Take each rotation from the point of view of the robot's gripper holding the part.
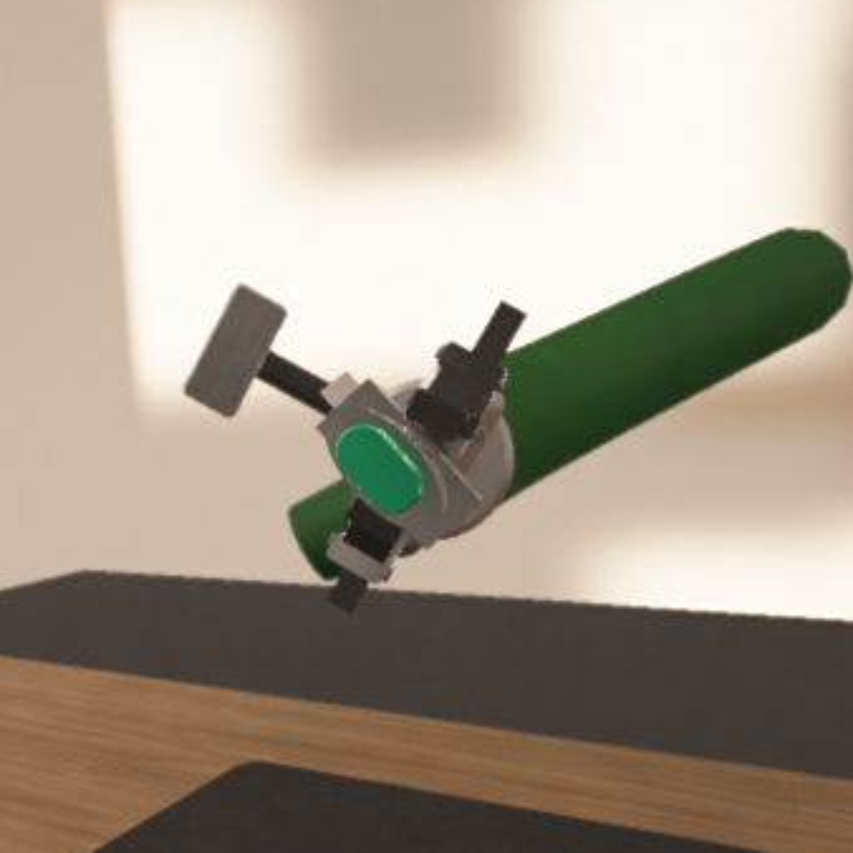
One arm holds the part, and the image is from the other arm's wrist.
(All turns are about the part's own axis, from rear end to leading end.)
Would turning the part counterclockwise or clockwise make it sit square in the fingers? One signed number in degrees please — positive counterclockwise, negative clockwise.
-18
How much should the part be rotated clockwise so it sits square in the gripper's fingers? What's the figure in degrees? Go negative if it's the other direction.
18
